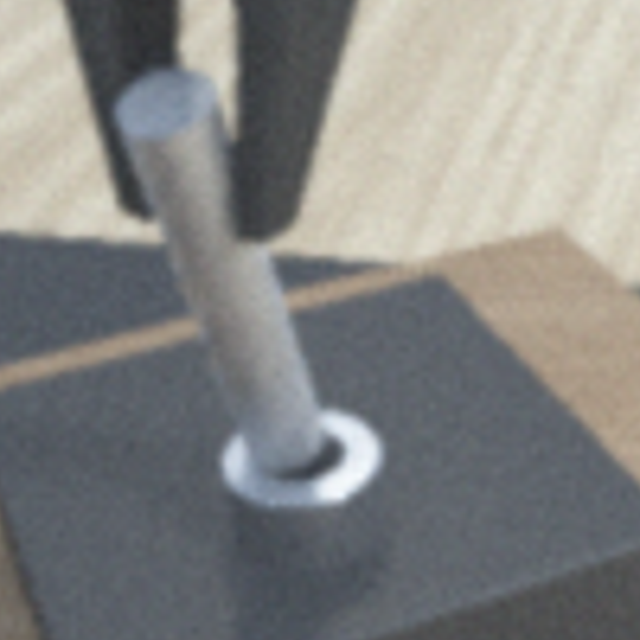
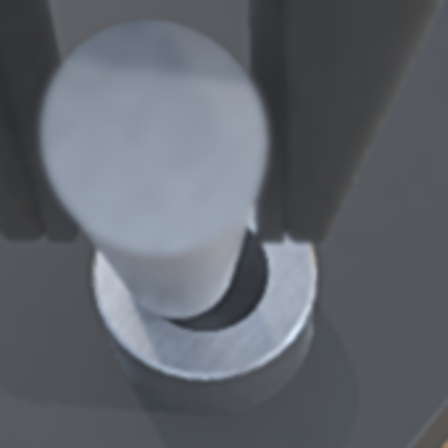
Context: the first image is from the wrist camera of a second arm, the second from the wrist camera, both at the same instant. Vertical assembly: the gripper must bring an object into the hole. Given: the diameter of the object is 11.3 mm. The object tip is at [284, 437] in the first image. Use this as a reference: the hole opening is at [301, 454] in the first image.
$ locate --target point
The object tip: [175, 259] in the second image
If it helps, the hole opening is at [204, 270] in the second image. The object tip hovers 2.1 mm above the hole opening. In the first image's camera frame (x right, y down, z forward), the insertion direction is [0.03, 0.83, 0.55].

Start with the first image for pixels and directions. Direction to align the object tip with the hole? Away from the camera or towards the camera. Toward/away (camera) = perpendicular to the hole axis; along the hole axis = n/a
Towards

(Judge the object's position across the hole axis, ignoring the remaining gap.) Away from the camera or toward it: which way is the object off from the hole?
away

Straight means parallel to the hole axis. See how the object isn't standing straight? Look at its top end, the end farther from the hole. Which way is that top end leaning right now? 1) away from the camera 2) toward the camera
2

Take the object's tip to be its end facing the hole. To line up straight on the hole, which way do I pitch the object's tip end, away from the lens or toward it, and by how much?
Toward the lens, 18.1°

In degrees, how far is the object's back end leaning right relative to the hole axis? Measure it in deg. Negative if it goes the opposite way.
-8.1

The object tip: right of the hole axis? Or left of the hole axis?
Left

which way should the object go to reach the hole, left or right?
right
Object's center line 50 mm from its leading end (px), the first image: [195, 185]
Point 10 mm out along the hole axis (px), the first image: [294, 395]
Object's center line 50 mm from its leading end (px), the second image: [162, 179]
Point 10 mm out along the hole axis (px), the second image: [199, 224]
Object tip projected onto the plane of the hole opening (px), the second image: [177, 268]
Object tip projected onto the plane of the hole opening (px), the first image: [285, 449]
